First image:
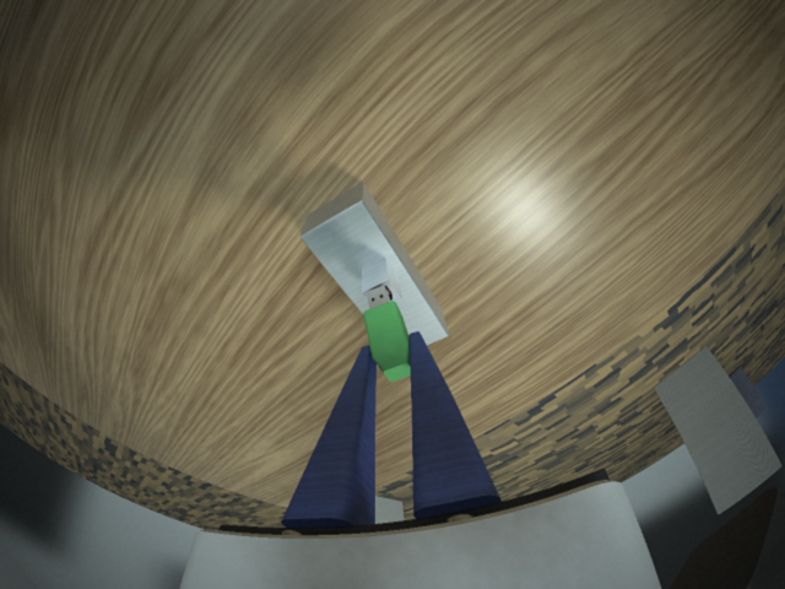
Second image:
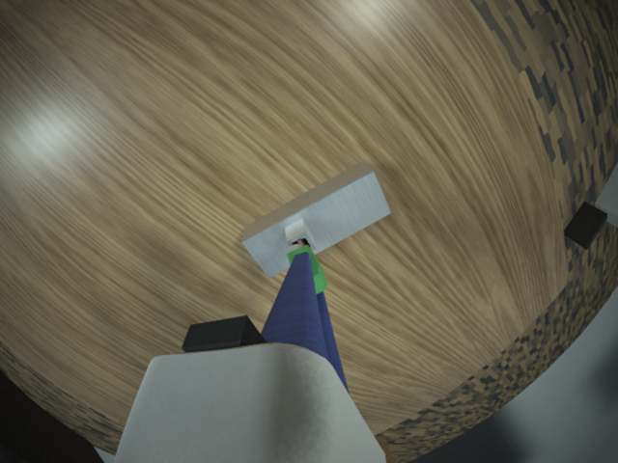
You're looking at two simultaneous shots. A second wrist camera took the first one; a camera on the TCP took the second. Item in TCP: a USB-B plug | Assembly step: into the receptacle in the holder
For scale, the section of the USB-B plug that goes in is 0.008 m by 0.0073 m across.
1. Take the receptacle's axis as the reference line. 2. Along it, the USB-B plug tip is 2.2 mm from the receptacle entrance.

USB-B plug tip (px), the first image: (377, 294)
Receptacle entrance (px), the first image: (382, 296)
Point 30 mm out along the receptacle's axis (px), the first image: (386, 348)
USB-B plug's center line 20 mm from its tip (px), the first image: (387, 330)
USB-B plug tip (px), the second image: (297, 250)
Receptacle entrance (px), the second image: (301, 245)
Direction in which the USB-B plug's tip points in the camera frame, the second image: [-0.23, -0.31, 0.92]
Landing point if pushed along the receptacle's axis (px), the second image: (296, 248)
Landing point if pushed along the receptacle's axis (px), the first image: (377, 290)

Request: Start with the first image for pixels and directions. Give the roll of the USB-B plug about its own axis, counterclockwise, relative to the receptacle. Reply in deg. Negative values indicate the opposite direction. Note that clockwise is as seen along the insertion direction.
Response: -9

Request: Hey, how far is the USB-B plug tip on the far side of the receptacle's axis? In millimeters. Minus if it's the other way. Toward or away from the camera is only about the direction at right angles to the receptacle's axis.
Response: -3

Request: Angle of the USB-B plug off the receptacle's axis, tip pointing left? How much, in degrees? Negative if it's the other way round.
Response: +8

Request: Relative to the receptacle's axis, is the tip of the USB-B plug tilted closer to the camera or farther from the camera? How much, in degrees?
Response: 6° closer

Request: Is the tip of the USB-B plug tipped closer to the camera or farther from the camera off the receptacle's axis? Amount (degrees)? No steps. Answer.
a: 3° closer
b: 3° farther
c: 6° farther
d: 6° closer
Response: d

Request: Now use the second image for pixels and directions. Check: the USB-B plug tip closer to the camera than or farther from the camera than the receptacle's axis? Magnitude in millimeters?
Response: 1 mm farther

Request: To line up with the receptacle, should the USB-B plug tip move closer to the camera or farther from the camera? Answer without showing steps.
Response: Closer
